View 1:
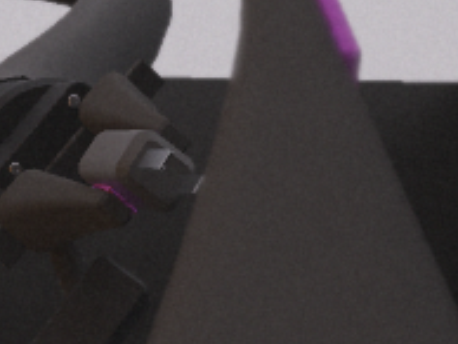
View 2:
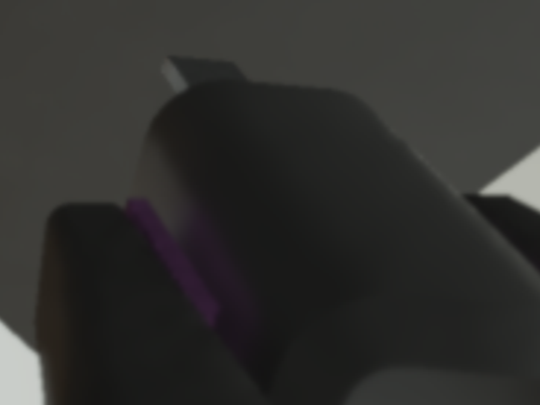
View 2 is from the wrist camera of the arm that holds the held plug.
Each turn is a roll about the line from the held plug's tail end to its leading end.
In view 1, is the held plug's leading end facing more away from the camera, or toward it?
Toward

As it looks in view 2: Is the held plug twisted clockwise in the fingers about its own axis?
Yes

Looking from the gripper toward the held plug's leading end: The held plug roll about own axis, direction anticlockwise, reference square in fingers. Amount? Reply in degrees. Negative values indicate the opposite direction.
-6
